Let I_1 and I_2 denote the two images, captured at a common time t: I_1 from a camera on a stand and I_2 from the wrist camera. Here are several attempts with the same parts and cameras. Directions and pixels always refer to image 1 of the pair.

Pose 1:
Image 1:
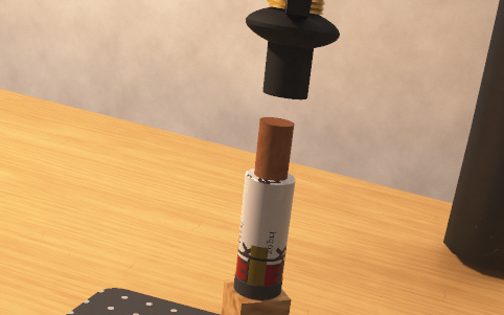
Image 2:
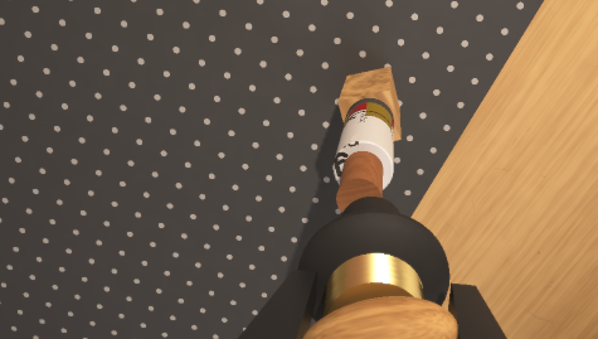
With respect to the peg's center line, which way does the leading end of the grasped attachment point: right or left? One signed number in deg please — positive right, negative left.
0
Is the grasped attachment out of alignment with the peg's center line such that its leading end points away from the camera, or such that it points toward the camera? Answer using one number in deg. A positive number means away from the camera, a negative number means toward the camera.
-4
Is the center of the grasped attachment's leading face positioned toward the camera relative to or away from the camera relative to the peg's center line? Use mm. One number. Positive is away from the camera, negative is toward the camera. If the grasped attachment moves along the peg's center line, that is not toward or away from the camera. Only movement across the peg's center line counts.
+5
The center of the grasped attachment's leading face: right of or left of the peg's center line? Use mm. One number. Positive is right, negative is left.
+2
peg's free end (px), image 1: (277, 121)
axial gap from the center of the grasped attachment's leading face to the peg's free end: 10 mm

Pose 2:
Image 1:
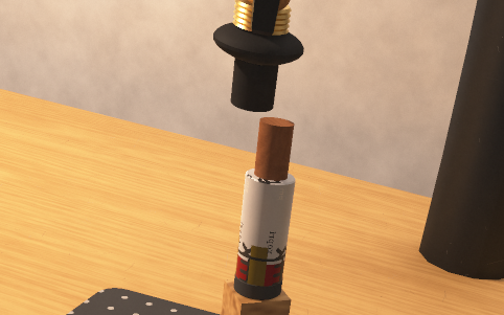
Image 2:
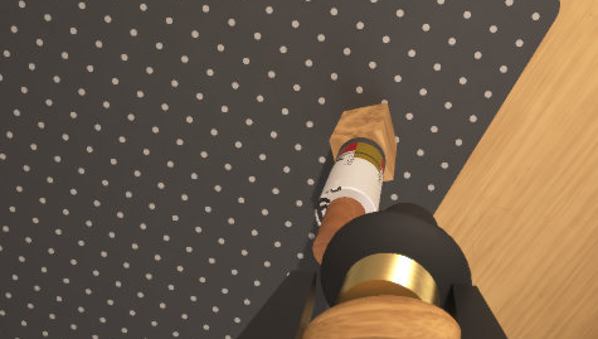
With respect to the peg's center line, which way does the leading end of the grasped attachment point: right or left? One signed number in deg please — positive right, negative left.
-1
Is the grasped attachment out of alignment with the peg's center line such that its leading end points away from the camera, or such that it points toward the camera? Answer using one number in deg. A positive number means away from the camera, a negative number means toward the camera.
+6
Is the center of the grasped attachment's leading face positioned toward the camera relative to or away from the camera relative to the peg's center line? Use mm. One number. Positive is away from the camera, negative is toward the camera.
+20
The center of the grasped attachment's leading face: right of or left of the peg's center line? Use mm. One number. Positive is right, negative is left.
-11
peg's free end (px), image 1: (277, 121)
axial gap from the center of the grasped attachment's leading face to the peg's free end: 1 mm

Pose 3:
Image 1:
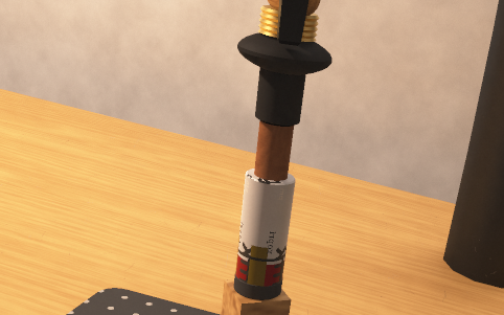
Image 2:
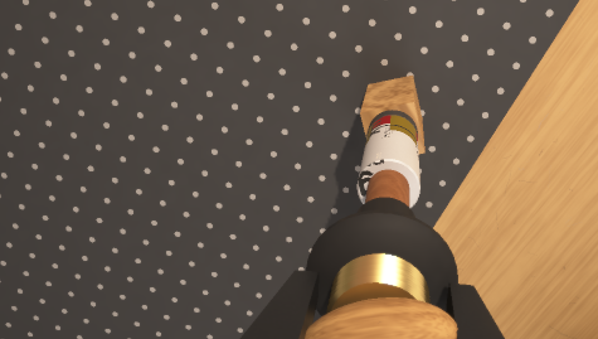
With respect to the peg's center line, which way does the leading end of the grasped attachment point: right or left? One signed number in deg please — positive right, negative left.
0
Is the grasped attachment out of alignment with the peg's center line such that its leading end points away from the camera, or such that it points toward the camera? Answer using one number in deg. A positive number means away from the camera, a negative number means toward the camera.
0
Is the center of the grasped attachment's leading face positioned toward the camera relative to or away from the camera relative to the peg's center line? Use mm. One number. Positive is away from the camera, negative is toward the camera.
0
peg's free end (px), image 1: (277, 121)
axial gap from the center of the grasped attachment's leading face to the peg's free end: 1 mm
